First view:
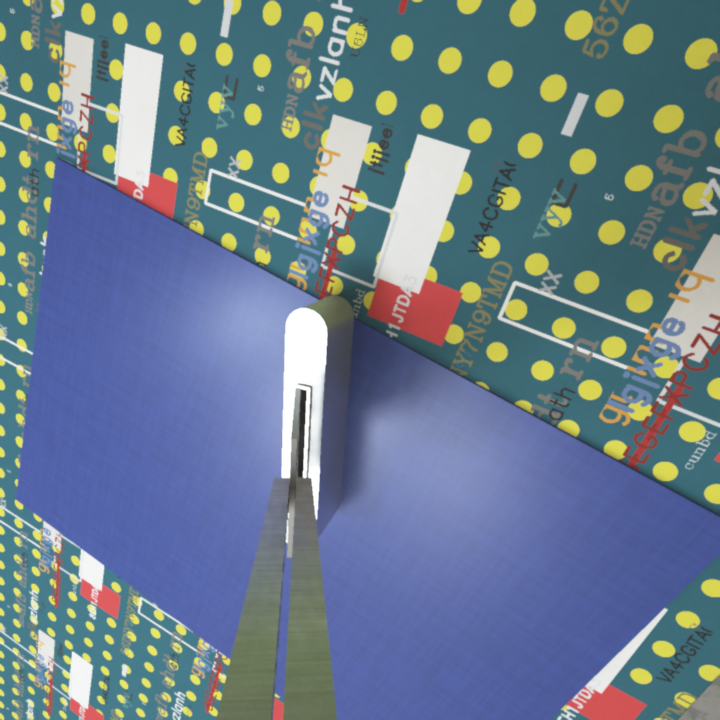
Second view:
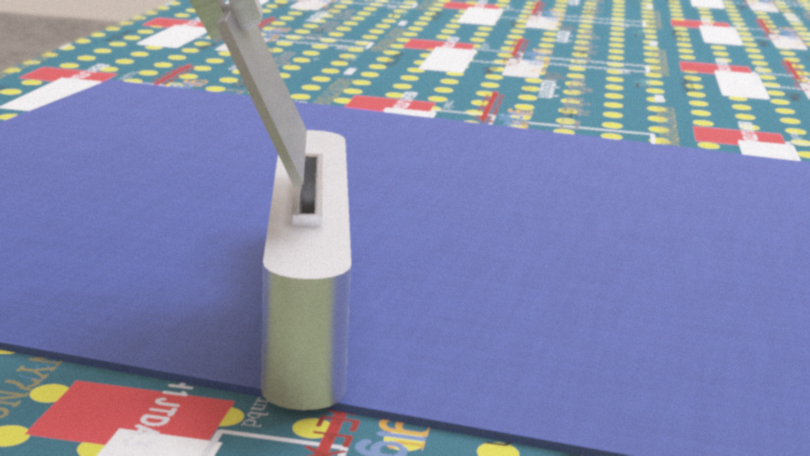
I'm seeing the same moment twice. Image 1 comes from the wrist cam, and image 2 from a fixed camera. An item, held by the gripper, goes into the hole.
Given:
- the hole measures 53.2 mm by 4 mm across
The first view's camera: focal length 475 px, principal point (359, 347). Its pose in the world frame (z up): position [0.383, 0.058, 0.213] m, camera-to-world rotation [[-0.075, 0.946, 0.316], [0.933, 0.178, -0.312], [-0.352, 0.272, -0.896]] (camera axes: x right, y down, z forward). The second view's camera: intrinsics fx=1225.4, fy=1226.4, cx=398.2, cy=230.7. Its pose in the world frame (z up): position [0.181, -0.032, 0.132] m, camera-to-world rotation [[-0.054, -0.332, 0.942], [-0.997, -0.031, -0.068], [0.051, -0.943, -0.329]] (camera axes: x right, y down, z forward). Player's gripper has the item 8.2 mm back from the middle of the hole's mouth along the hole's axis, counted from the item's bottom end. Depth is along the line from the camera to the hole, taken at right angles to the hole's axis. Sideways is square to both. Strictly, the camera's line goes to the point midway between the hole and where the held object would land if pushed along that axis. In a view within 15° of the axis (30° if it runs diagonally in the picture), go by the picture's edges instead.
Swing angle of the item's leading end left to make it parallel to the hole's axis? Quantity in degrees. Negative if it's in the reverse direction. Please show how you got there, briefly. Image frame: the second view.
Leading end at (301, 157)
30 mm back along its center line: (252, 53)
If it were straight, that would be at (304, 44)
The difference has a component of 52.0 px left
At about 3.95 px/mm, that's 52.0 / 3.95 = 13.2 mm
Its rear end leans asin(13.2 / 30) = 26° that way, so its leading end points right
=> 26
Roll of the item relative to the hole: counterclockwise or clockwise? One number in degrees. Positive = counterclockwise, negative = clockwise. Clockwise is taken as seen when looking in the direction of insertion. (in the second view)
0
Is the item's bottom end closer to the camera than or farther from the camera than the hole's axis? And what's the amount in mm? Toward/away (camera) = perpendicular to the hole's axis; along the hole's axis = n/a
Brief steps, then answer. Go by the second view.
The second view: leading end at (301, 157), hole at (308, 181)
The first view: leading end at (296, 440), hole at (300, 441)
Let g be the gap along the axis, d the offset away from the second view's camera, and s the offset to the right in the second view
s ≈ -2.0 mm
In the second view it looks 6.2 mm out along the axis: 0.96 g + 0.29 d = 6.2
In the first view it looks -1.9 mm across the axis (down is positive): 0.62 d - 0.79 s = -1.9
Solving: g = 8.2 mm, d = -5.6 mm
=> closer, 5.6 mm
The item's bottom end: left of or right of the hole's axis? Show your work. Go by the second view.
Leading end at (301, 157), hole at (308, 181)
Gap along the axis ≈ 8.2 mm
Pushed straight in, it lands at (300, 187)
Its miss has a component of 7.7 px left
Scale that way ≈ 3.76 px/mm
Offset = 7.7 / 3.76 = 2.0 mm
=> left
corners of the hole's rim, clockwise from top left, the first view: (298, 389), (306, 390), (301, 491), (294, 488)
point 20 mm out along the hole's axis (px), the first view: (278, 462)
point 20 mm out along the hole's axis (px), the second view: (310, 109)
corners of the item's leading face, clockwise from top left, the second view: (299, 134), (307, 131), (303, 184), (294, 188)
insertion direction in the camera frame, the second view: [-0.05, 0.94, 0.33]
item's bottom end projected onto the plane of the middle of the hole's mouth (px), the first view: (304, 432)
